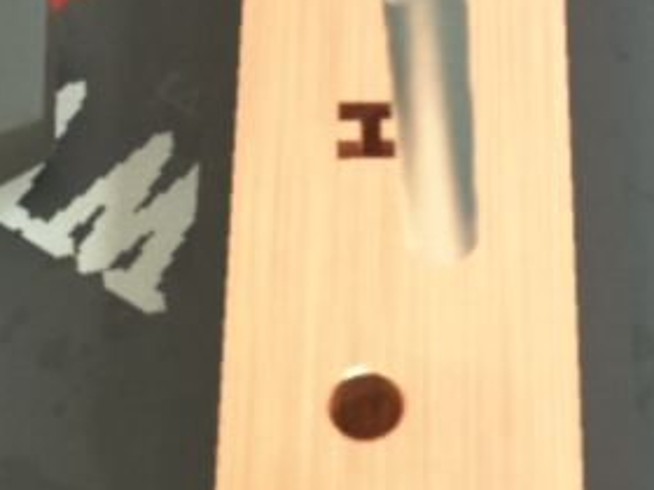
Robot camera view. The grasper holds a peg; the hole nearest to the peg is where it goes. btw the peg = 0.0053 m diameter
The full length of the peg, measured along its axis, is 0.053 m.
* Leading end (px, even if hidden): (443, 236)
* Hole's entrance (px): (365, 404)
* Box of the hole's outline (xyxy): [327, 370, 403, 439]
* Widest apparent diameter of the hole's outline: 76 px
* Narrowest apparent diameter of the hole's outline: 68 px
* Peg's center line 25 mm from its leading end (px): (427, 32)
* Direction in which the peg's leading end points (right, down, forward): [0.00, 0.60, 0.80]
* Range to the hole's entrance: 19.0 cm
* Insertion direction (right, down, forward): [-0.01, 0.61, 0.79]
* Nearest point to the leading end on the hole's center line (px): (354, 304)
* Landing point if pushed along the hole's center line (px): (448, 339)

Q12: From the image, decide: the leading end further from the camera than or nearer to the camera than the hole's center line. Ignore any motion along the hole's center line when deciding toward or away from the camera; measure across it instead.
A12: Further

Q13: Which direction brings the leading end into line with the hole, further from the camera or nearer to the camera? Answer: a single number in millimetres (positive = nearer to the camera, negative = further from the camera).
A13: 4.7
